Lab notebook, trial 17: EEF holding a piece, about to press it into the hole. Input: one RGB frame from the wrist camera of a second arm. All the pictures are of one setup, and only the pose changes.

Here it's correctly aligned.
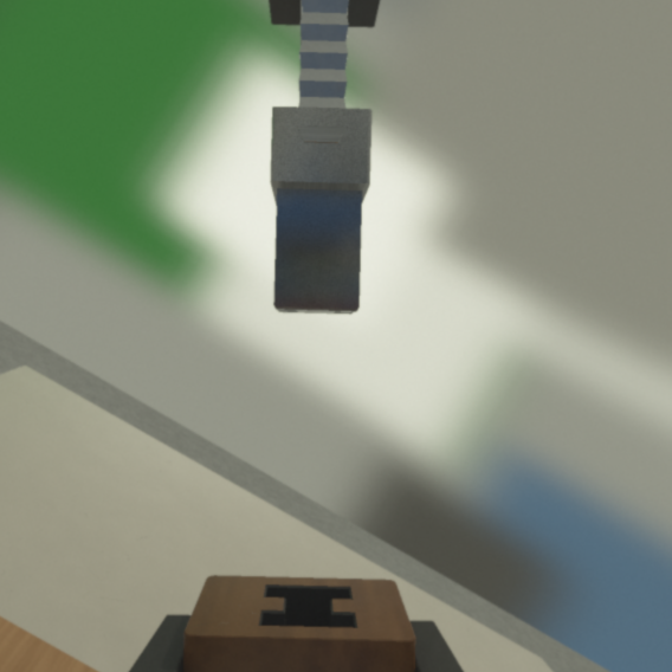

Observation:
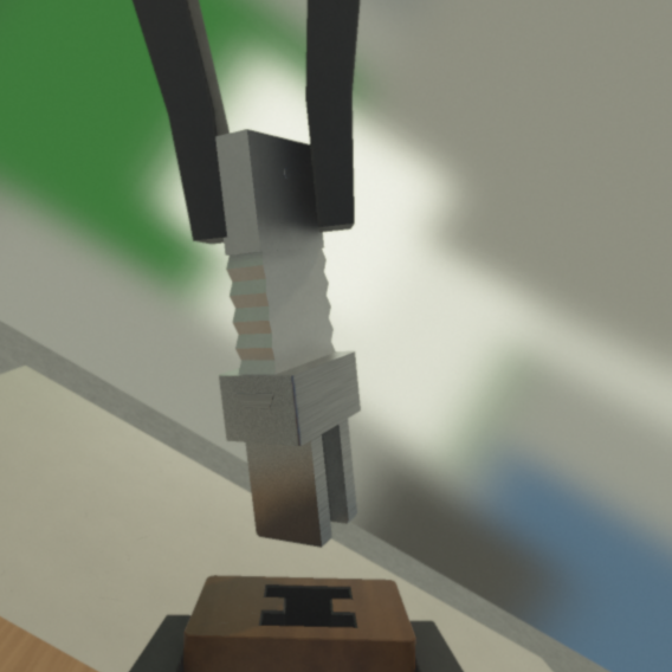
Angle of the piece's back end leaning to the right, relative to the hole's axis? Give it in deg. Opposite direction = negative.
-7.4

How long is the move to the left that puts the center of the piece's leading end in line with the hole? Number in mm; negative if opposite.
-0.5

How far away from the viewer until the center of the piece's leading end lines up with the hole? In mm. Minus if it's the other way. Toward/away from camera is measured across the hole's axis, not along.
-11.6

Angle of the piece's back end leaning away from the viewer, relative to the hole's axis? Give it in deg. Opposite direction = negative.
-6.5

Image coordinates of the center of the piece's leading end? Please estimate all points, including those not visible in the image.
[308, 526]

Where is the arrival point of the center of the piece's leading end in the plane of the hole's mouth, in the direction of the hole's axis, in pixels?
[306, 582]

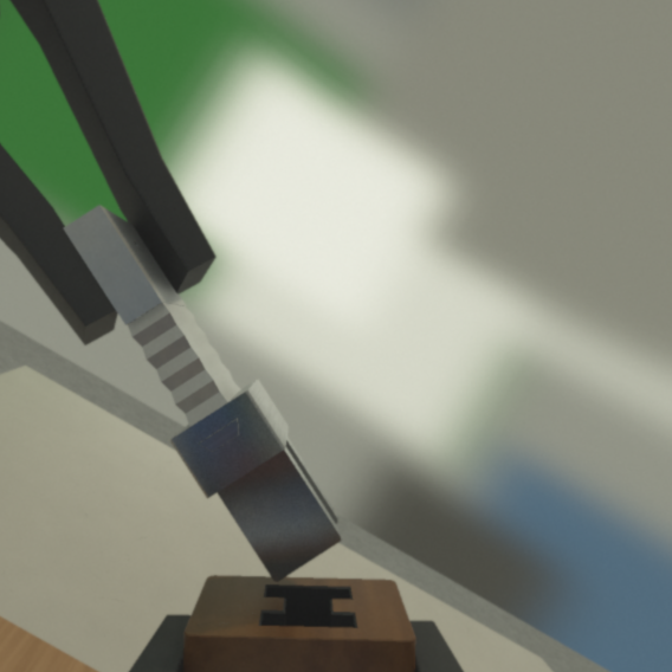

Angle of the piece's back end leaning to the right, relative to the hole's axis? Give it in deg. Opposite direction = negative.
-34.2

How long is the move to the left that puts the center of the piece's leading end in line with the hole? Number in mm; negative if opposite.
-0.1

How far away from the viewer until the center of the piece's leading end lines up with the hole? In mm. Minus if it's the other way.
-10.5

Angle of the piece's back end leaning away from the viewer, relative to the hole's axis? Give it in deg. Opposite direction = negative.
-1.5

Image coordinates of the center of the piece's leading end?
[309, 547]

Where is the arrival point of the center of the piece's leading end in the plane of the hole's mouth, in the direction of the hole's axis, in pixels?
[308, 584]

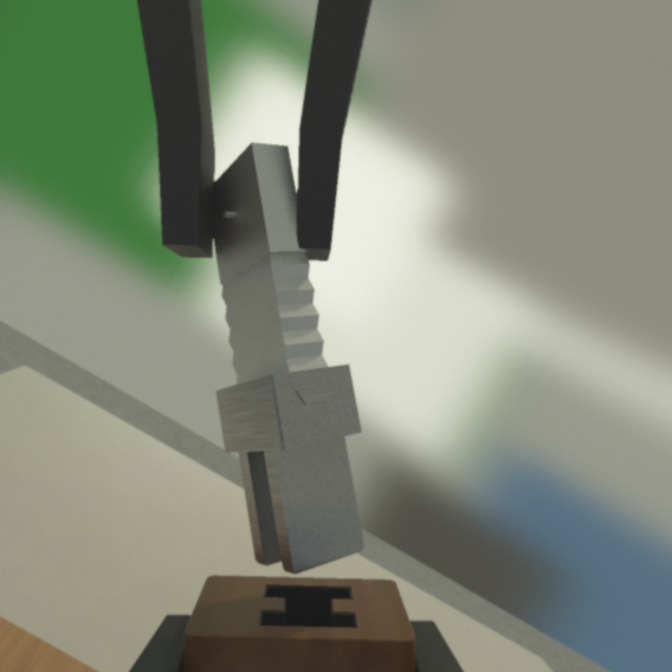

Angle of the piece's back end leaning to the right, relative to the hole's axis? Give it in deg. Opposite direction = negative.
-11.5

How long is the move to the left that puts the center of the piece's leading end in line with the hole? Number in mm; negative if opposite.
0.0

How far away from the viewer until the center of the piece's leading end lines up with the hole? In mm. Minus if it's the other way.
0.0

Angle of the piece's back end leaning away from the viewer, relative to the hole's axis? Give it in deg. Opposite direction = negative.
+6.6

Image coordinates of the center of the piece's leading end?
[309, 557]

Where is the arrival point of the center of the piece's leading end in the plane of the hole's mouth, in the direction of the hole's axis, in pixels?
[308, 604]

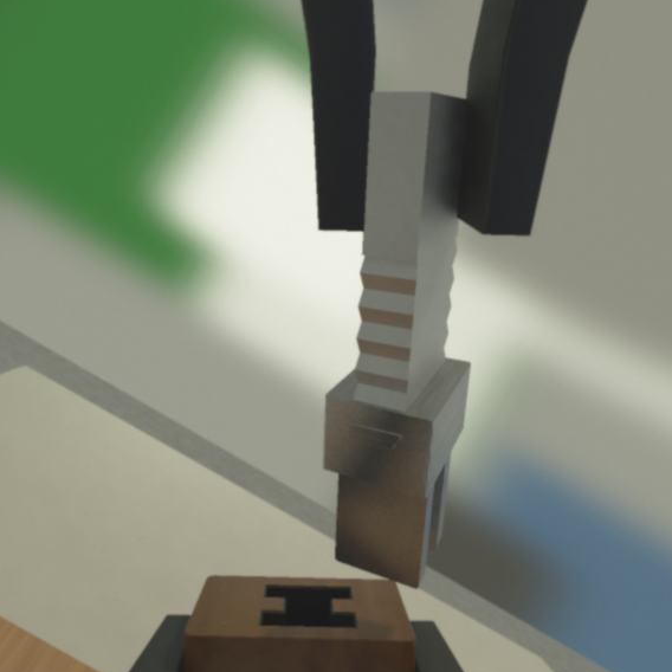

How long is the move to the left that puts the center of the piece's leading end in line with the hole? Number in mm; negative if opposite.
+17.2

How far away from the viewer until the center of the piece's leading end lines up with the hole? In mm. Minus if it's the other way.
+2.8

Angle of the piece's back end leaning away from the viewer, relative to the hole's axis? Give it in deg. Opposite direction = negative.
-19.7

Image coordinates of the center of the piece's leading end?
[389, 549]

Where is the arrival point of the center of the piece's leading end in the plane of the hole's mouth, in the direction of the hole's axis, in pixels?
[387, 615]

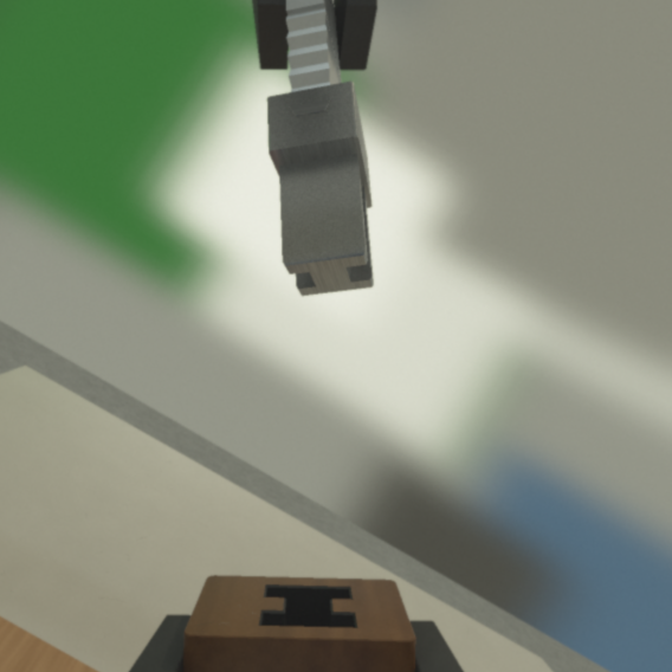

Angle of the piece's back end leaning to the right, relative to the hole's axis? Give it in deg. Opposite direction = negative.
-4.5

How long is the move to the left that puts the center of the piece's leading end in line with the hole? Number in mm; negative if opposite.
+3.0

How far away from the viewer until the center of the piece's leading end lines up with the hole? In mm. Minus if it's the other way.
-1.1

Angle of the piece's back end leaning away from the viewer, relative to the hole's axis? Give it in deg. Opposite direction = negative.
+19.7

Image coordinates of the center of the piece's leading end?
[330, 277]

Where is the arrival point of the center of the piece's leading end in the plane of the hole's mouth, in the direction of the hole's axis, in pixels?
[322, 602]

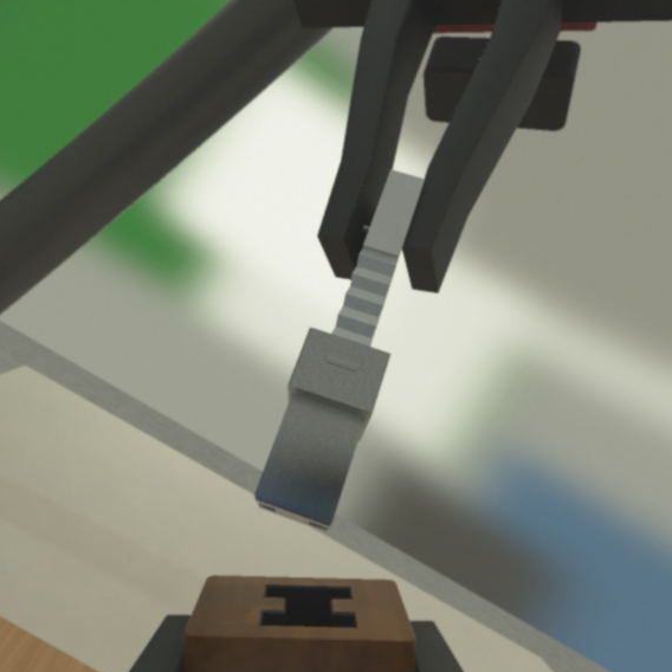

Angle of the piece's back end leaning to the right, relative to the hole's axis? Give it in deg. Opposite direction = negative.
+17.9

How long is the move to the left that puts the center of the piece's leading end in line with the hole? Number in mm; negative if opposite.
-4.1

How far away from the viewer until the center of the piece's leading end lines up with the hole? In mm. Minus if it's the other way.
-5.0

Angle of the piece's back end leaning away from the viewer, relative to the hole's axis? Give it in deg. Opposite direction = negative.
+22.1

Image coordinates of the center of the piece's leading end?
[291, 516]

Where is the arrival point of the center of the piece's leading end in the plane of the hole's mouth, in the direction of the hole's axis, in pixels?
[289, 594]

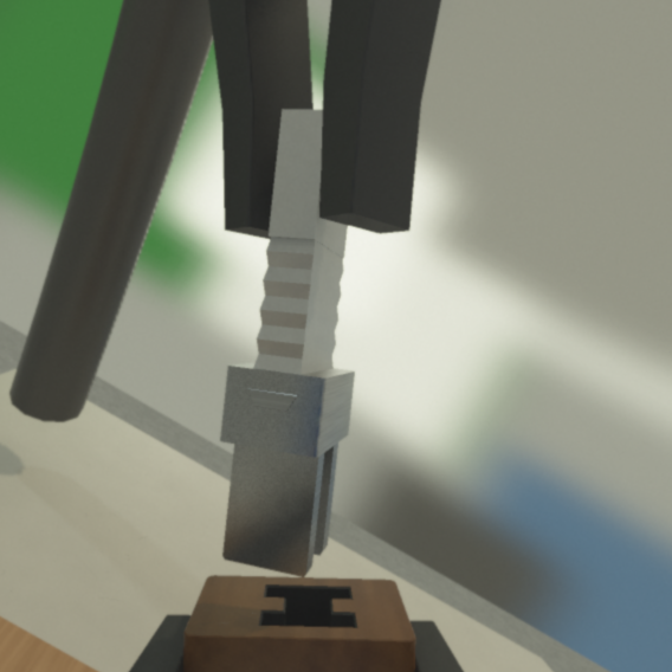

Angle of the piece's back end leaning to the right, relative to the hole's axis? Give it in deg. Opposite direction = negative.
+4.6

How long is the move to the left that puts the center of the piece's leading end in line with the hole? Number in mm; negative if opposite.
-7.0

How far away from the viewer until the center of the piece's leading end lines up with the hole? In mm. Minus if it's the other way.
+3.6

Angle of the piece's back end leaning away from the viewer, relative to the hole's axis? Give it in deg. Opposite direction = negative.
-1.1

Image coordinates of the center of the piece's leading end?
[277, 554]

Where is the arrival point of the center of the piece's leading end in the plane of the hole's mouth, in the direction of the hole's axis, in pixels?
[275, 611]
